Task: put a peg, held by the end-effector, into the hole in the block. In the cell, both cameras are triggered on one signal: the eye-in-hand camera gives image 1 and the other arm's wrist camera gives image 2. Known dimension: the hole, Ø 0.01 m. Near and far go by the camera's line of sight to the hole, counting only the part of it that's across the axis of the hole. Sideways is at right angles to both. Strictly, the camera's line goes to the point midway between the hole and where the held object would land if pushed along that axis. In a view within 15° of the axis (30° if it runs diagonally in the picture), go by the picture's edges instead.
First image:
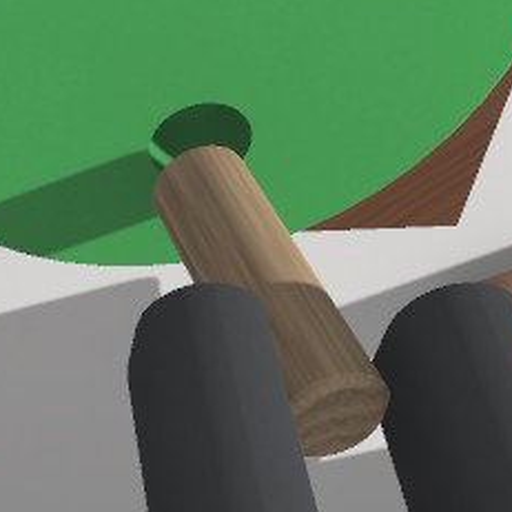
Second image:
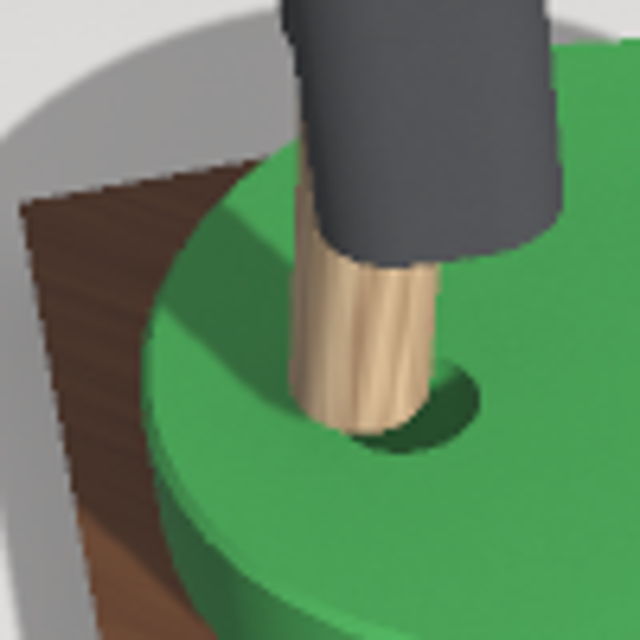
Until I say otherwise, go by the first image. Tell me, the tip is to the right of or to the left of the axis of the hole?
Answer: Left
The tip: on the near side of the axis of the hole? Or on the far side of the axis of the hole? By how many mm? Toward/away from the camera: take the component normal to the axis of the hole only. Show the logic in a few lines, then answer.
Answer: The first image: tip at (196, 181), hole at (200, 143)
The second image: tip at (359, 386), hole at (407, 403)
Let g be the gap along the axis, d the offset away from the first image's camera, and s the offset to the right in the first image
s ≈ -1.2 mm
In the first image it looks 3.5 mm out along the axis: 0.66 g + 0.75 d + 0.01 s = 3.5
In the second image it looks 1.6 mm out along the axis: 0.74 g - 0.26 d - 0.62 s = 1.6
Solving: g = 2.1 mm, d = 2.8 mm
Final answer: Far side, 2.8 mm
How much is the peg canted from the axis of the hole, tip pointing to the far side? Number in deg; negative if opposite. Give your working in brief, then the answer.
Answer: If it were straight, the peg would be seen about 43° from end-on
It's seen about 41° from end-on
Its back end leans 43 - 41 = 2° to the near side, so its tip points to the far side
Final answer: 2
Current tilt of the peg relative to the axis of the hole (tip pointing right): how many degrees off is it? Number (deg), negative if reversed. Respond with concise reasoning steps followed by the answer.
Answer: Tip at (196, 181)
30 mm back along its center line: (317, 389)
If it were straight, that would be at (251, 421)
The difference has a component of 70.7 px right
At about 12.56 px/mm, that's 70.7 / 12.56 = 5.6 mm
Its back end leans asin(5.6 / 30) = 11° that way, so its tip points left
Final answer: -11
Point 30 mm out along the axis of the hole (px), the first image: (256, 378)
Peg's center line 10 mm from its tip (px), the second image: (364, 290)
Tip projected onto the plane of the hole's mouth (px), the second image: (362, 409)
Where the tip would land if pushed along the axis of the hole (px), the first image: (193, 167)
